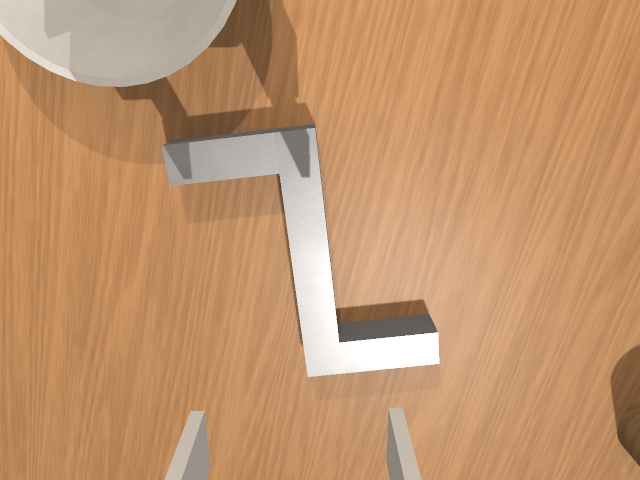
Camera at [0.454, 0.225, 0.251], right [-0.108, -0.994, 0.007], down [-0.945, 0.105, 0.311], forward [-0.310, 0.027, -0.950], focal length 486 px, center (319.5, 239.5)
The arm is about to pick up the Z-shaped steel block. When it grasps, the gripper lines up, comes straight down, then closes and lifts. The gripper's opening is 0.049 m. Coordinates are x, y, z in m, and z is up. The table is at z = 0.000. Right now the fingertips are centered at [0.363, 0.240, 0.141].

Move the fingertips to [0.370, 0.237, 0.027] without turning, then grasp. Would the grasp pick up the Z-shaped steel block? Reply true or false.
false

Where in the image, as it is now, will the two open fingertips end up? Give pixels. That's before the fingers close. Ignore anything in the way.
[261, 261] and [361, 260]

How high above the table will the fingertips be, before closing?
0.027 m

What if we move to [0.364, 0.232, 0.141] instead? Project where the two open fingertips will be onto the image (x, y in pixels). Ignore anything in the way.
[235, 427] and [415, 424]

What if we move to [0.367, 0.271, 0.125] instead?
[117, 397] and [277, 394]

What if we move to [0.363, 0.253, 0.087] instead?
[206, 340] and [334, 338]

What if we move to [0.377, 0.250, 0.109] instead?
[191, 334] and [341, 331]

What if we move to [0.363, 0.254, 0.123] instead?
[177, 400] and [335, 397]

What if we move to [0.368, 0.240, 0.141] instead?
[204, 419] and [385, 416]
